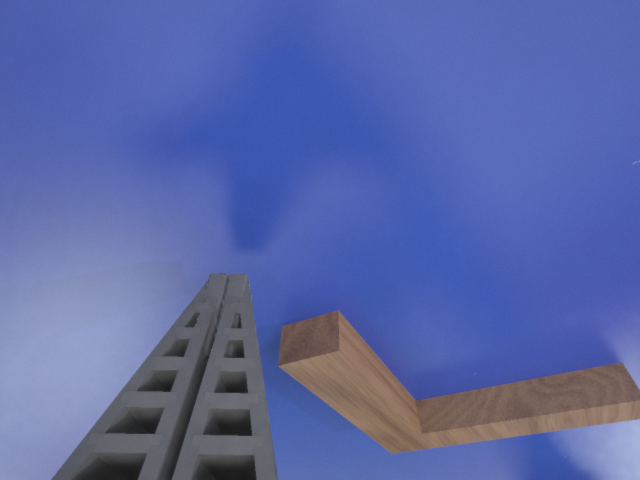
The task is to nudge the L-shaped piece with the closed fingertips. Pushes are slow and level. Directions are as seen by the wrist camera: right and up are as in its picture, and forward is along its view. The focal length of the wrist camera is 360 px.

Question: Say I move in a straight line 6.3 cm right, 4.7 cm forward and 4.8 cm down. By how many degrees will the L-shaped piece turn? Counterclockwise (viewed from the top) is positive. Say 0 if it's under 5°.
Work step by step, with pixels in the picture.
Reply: The push goes from (232, 290) to (394, 381).
In the picture, it goes mostly right.
The center of mass is at (438, 402). Projected to the push's height, it's at (440, 410).
The push's line passes through the center of mass.
Pushing right, through the center of mass, slides it with almost no turn.
Answer: 0
